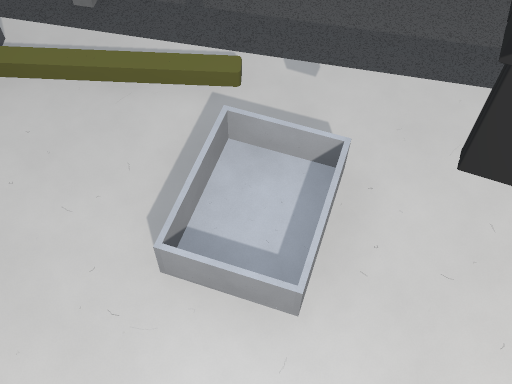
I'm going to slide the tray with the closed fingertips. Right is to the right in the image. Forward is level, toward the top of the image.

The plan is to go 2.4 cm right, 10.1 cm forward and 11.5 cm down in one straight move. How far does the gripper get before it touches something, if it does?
All the way
